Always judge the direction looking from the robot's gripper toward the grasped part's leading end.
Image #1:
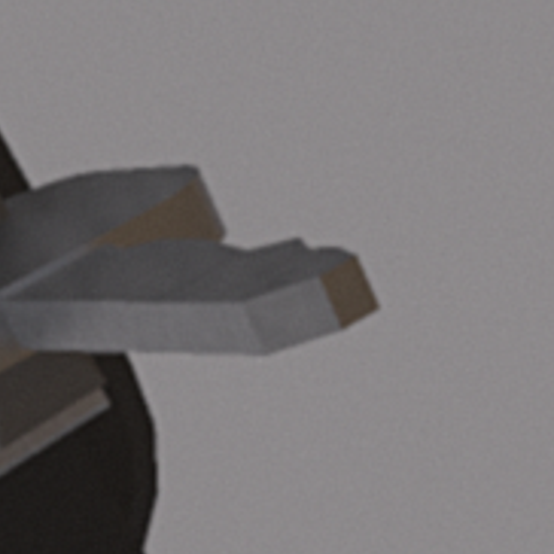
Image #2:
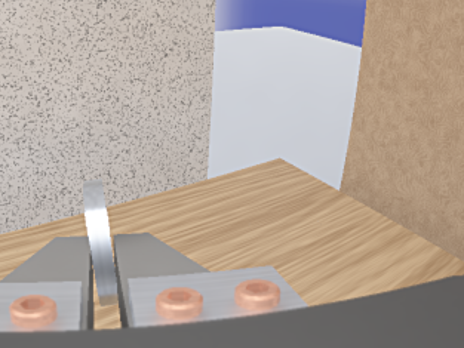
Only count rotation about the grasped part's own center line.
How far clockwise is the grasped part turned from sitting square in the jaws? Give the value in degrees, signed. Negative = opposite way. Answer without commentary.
-5
